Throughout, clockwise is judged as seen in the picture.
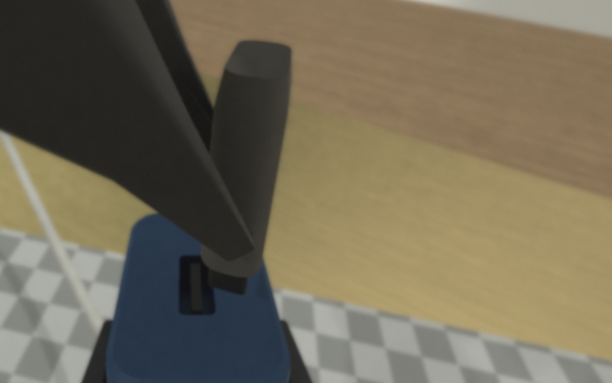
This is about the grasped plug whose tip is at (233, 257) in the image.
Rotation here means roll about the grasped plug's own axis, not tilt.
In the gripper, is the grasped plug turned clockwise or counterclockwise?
Clockwise

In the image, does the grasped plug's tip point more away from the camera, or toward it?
Away
